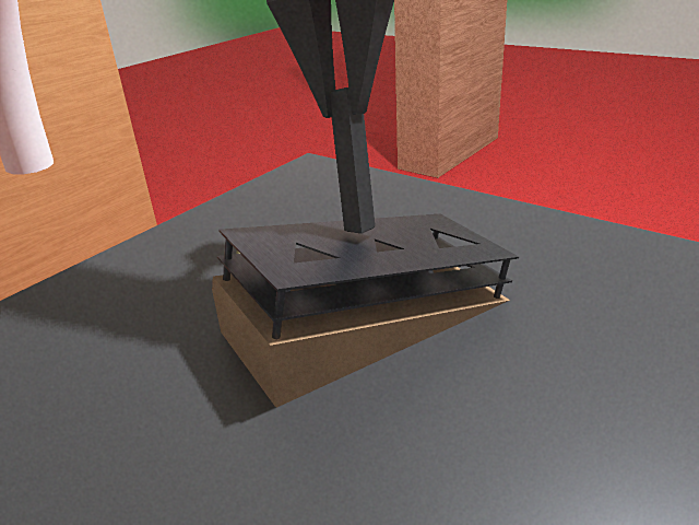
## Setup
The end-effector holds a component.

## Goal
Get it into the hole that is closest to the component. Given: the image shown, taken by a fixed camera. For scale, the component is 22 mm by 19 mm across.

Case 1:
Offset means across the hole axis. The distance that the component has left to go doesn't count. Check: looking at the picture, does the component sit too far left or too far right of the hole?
Too far left
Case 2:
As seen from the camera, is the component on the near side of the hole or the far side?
far
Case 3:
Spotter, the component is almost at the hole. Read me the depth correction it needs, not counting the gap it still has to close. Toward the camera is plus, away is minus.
+7 mm
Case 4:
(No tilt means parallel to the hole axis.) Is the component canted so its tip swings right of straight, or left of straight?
Right
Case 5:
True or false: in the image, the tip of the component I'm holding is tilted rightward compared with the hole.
True
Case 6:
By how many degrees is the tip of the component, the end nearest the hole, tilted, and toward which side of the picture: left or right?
15° to the right
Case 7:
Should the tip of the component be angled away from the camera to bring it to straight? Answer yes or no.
yes
